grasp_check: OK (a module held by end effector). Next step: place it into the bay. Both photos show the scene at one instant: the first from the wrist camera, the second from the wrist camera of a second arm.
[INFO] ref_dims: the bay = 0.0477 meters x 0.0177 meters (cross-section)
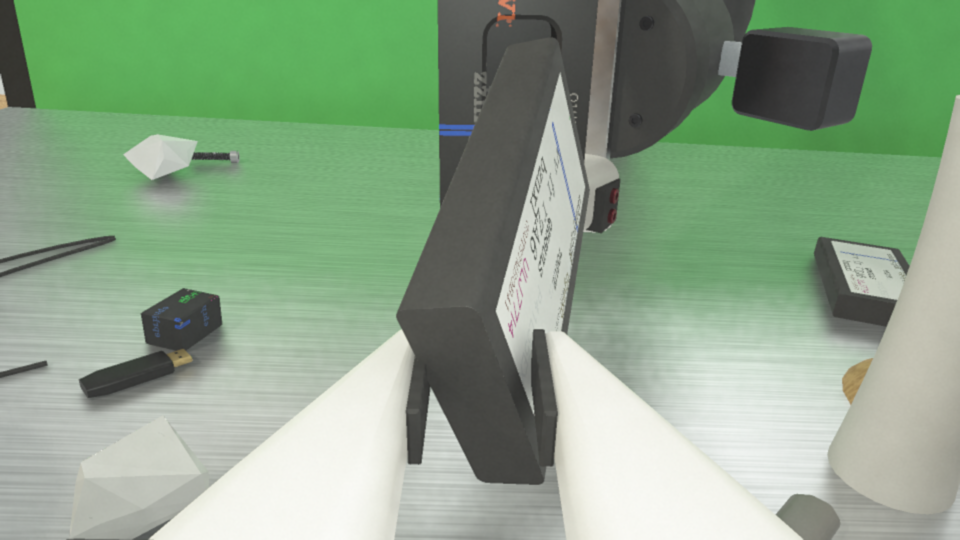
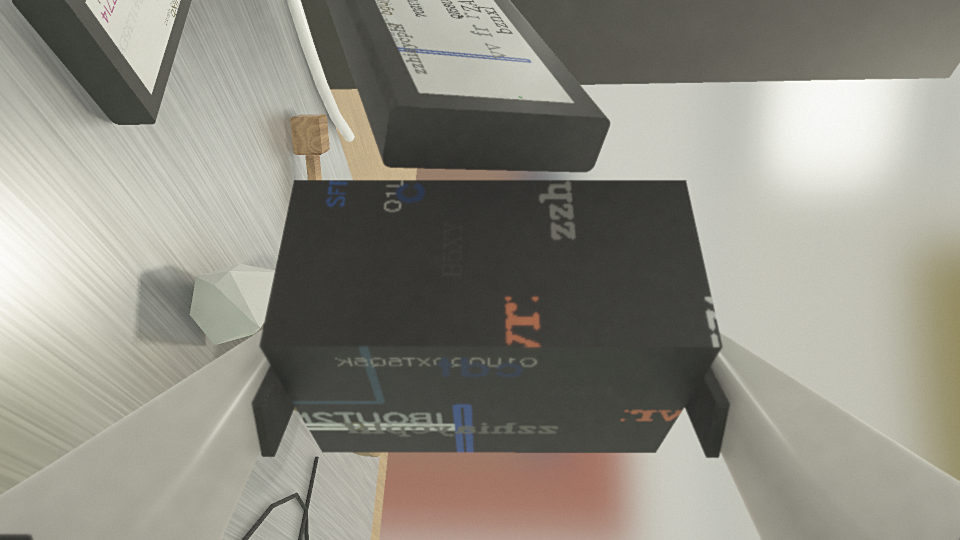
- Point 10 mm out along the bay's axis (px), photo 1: x=521, y=125
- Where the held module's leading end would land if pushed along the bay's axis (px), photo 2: x=502, y=228
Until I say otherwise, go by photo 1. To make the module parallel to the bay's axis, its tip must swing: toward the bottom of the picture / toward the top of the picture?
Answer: Down
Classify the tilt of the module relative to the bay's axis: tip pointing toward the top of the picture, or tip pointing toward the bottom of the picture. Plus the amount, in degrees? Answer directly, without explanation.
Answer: Up, 17 deg
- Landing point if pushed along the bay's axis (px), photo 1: x=543, y=108
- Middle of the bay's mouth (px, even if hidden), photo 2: x=488, y=251
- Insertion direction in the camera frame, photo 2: [0.00, 0.83, -0.55]
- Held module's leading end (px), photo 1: x=550, y=125
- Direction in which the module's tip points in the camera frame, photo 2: [0.29, 0.67, -0.68]
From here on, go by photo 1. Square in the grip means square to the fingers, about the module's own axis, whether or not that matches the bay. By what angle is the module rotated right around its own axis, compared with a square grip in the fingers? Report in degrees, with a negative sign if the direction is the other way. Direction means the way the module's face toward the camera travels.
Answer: -17
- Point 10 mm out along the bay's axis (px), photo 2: x=488, y=206
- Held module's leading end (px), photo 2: x=500, y=142
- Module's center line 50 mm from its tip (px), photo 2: x=432, y=26
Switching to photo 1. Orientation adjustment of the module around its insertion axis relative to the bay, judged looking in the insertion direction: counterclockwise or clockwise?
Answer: clockwise
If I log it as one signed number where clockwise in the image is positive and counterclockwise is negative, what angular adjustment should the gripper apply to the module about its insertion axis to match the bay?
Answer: 15°
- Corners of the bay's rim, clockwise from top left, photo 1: x=487, y=19, x=558, y=20, x=547, y=202, x=484, y=201
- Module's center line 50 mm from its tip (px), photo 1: x=514, y=264
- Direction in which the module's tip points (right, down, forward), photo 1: [0.21, -0.67, 0.71]
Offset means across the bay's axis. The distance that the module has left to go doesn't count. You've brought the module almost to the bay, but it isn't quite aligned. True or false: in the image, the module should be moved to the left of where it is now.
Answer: True
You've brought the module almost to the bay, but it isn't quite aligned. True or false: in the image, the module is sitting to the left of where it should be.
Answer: False
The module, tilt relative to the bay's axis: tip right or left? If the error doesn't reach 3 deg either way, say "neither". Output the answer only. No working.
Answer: Right
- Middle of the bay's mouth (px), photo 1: x=519, y=116
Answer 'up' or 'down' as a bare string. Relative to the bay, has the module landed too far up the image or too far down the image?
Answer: up
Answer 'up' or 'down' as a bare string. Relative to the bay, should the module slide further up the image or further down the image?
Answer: down
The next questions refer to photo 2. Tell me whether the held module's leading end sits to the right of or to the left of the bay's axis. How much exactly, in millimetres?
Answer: Right, 2.4 mm
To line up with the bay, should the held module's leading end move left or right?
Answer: Left
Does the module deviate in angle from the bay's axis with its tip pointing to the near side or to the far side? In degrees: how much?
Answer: Near side, 12 deg
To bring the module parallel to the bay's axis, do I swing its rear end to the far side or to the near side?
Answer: Near side
